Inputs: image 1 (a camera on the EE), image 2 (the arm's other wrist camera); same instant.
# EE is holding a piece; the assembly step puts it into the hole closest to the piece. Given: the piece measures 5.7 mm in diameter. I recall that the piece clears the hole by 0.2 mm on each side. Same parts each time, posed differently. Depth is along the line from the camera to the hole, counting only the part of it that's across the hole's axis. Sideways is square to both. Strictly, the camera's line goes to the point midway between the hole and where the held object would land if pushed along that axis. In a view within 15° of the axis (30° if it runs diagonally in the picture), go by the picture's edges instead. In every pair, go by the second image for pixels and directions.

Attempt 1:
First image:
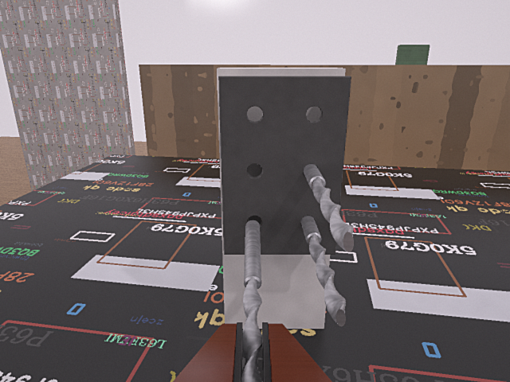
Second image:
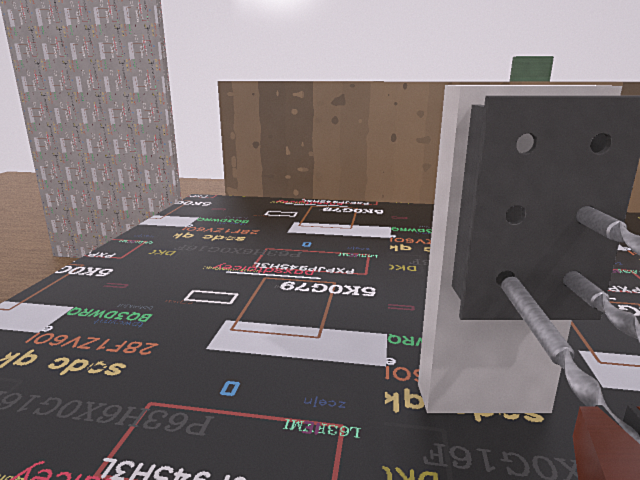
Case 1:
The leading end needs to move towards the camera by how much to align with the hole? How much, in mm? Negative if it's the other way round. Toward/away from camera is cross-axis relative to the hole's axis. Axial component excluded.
-1.2
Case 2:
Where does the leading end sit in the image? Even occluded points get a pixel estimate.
(509, 283)
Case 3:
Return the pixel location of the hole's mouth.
(505, 279)
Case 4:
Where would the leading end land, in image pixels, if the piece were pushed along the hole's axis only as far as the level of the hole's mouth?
(503, 277)
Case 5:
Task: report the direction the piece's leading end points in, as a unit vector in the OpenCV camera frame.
[0.00, -0.43, 0.90]

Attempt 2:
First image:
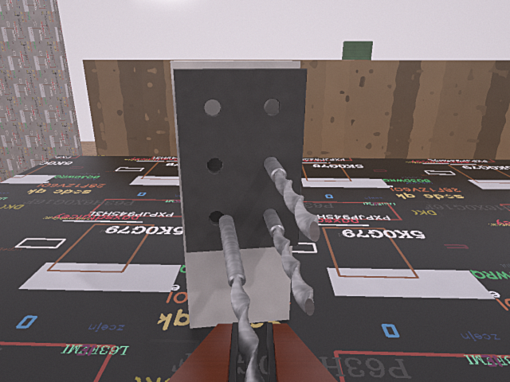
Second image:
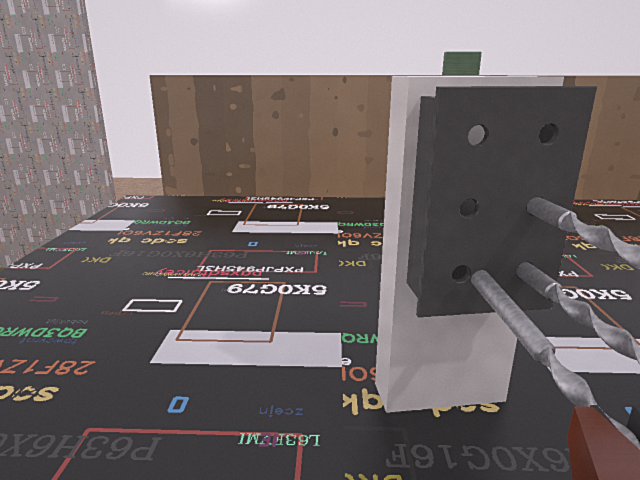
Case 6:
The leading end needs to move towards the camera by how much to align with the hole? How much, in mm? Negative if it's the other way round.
1.9
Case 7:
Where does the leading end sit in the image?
(478, 276)
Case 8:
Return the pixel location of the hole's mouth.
(461, 274)
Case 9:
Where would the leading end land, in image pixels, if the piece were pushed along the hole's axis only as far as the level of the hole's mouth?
(472, 270)
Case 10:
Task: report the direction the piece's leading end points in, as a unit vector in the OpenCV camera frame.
[-0.16, -0.48, 0.86]

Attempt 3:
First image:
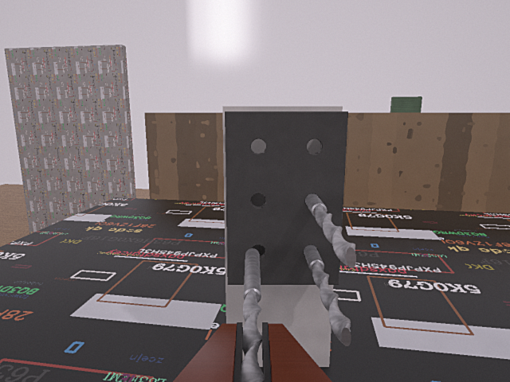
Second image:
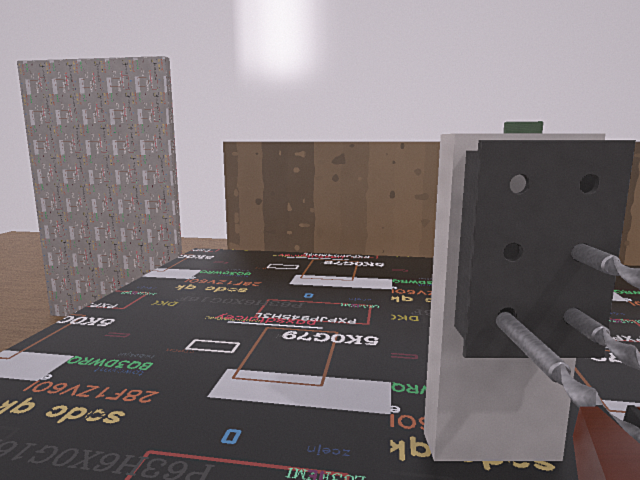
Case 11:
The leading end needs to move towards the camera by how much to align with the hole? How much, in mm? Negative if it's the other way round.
-2.0
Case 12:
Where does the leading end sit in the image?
(503, 319)
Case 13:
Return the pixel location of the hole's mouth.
(507, 316)
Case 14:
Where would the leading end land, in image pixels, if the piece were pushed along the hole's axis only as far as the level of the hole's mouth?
(499, 315)
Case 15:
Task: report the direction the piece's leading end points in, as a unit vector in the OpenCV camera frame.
[0.00, -0.21, 0.98]

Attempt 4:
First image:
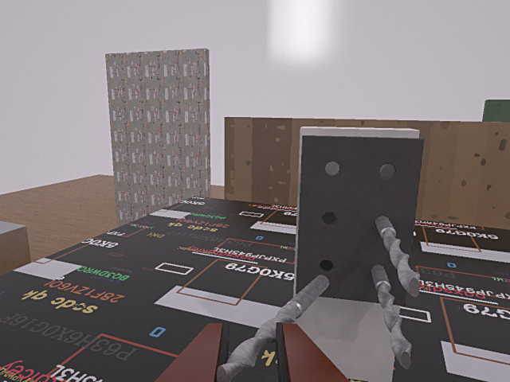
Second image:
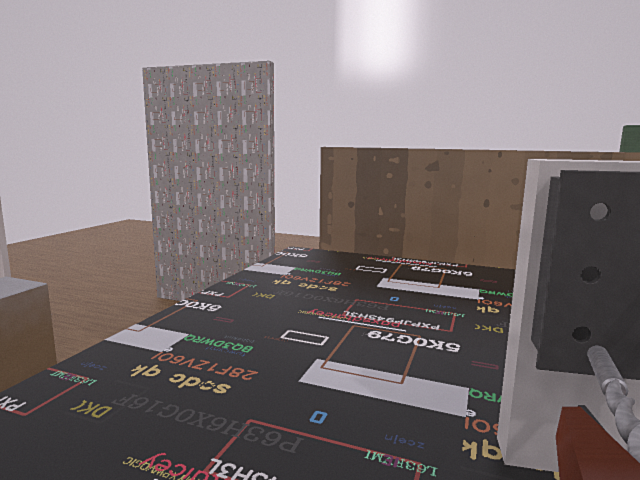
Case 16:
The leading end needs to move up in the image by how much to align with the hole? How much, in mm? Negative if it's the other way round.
-1.1
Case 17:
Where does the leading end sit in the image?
(597, 354)
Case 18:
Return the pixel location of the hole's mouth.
(582, 334)
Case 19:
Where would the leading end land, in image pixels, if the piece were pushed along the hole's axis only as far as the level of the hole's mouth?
(577, 331)
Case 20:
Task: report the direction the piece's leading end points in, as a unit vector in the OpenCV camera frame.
[0.43, -0.03, 0.90]
